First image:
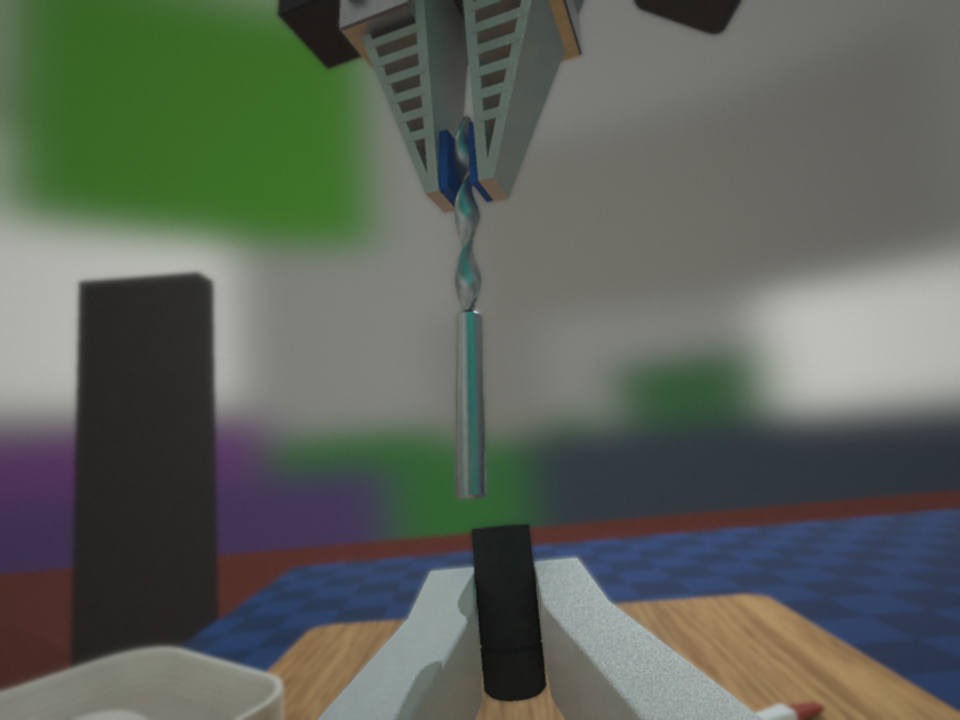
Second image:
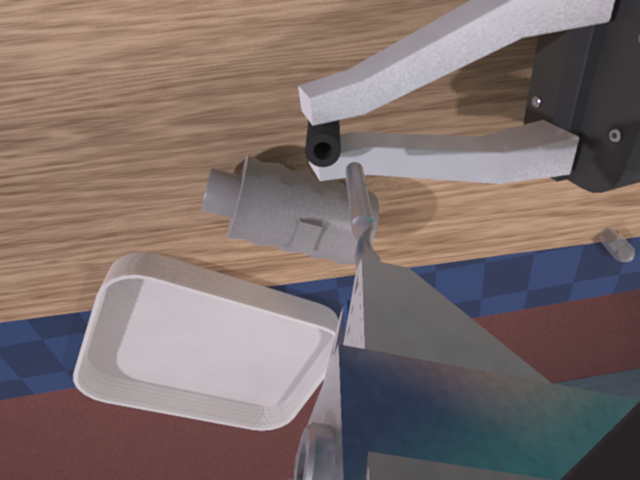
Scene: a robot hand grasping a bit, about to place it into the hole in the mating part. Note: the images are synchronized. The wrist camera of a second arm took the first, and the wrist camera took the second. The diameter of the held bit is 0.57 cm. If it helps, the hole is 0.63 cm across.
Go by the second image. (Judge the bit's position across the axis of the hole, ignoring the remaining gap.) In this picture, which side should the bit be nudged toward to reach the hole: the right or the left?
It should be nudged toward the left.
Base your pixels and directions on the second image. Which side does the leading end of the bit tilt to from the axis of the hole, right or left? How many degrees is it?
1° left
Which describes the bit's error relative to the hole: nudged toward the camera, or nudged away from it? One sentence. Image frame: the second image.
It's nudged away from the camera.
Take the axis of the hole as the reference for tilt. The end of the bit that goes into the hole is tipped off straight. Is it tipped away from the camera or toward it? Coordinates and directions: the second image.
away
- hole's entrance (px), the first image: (500, 526)
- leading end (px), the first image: (471, 497)
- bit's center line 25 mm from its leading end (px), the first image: (469, 364)
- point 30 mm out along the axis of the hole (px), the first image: (486, 377)
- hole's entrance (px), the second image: (322, 151)
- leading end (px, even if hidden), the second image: (354, 169)
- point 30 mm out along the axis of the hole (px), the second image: (321, 199)
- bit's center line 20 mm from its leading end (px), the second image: (358, 198)
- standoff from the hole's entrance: 6 mm
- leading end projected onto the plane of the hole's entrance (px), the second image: (353, 161)
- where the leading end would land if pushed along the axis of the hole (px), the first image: (474, 530)
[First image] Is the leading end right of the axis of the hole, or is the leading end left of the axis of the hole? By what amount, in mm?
5 mm left
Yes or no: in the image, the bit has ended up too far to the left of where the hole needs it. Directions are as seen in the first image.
Yes
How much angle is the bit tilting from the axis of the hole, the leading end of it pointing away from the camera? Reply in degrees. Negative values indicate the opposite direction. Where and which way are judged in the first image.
+1
